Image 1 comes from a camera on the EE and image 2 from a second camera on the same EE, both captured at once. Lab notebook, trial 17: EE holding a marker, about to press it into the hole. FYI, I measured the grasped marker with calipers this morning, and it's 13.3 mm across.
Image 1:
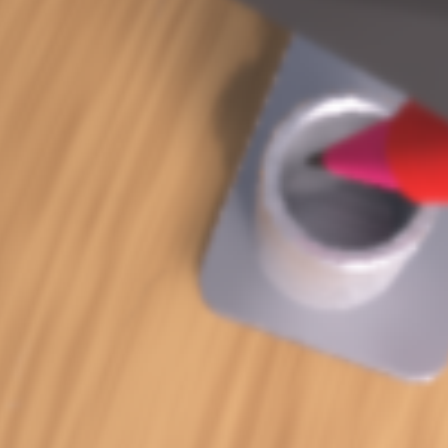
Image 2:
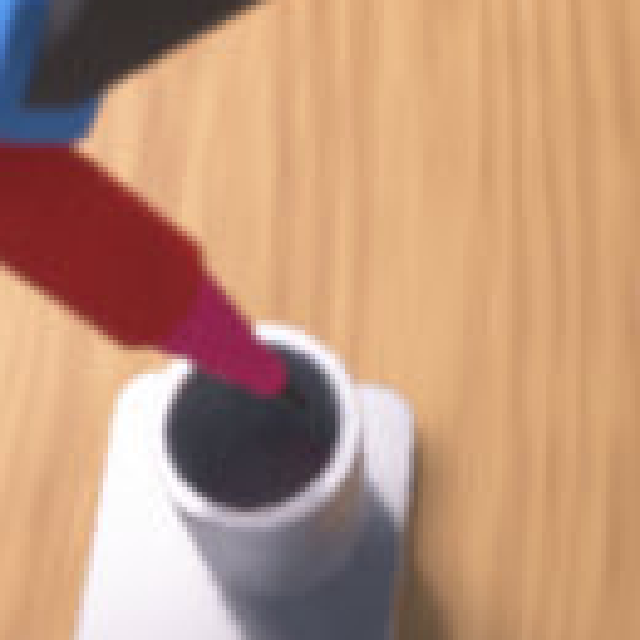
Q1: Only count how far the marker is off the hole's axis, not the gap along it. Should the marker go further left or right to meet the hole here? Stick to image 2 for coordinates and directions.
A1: left
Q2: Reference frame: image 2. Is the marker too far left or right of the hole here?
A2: right
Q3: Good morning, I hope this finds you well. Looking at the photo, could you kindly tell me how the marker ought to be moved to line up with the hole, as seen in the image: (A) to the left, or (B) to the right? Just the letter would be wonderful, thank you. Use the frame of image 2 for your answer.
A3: A
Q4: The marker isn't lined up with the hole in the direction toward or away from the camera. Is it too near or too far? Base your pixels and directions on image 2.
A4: Too near
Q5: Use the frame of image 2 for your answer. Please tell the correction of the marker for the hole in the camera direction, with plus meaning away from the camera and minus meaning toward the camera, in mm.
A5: +0.9 mm
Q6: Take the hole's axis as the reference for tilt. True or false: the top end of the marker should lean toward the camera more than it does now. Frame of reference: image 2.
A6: True
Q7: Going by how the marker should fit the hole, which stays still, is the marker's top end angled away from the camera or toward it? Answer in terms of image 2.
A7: The top end is angled 13 degrees away from the camera.
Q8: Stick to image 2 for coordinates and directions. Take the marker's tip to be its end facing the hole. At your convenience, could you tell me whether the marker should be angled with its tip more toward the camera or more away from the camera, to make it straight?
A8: Away
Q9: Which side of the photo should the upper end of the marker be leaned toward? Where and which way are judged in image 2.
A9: The right.
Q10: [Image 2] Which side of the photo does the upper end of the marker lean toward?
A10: The left.
